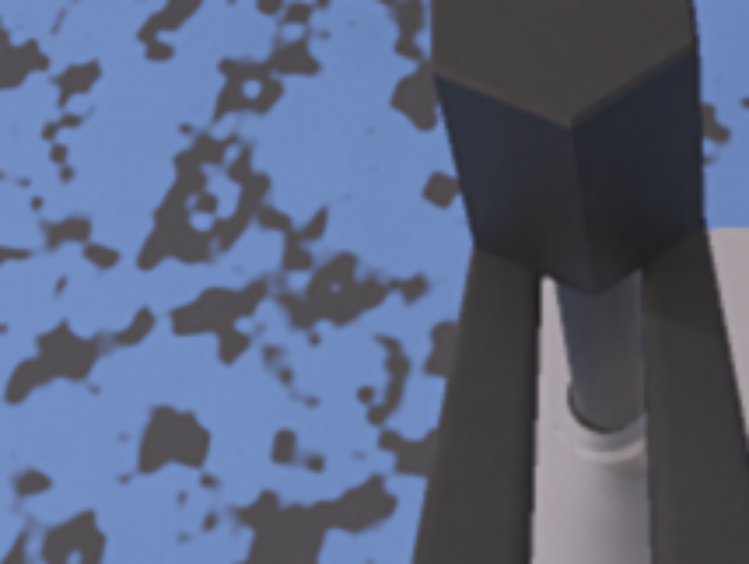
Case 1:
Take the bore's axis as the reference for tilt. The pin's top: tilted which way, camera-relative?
Away from the camera.

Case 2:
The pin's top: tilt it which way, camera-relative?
Toward the camera.

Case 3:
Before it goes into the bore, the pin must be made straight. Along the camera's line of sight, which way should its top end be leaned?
Toward the camera

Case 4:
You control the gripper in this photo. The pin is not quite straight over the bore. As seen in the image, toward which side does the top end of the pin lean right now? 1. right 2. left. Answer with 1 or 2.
1

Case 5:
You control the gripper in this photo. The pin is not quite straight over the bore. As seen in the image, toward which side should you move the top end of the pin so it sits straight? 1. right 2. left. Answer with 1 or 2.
2

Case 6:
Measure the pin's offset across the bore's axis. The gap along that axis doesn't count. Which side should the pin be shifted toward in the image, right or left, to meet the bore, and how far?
Left, 0.8 mm

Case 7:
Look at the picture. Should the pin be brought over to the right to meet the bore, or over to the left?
left

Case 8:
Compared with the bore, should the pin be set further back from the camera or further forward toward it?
Further back

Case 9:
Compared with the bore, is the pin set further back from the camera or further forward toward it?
Further forward
